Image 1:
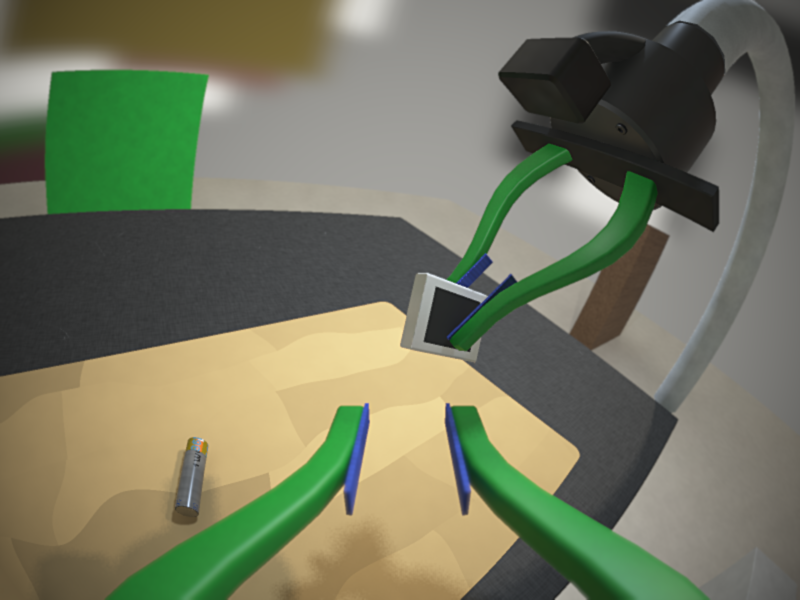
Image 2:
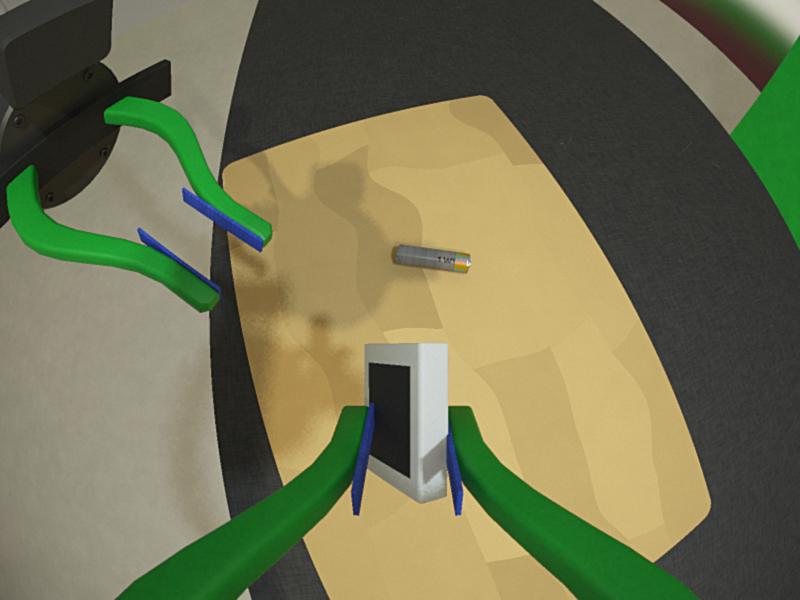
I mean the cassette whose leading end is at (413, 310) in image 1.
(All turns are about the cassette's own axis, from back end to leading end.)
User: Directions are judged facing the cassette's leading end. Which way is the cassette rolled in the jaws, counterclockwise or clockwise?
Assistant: counterclockwise
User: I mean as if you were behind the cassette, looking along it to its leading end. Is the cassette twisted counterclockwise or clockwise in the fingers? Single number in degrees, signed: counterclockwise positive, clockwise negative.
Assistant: -30
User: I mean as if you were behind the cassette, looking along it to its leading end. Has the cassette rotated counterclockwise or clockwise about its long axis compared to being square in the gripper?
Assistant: clockwise
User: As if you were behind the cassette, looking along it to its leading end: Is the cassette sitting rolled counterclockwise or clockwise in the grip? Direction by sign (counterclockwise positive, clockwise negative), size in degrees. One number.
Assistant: -30
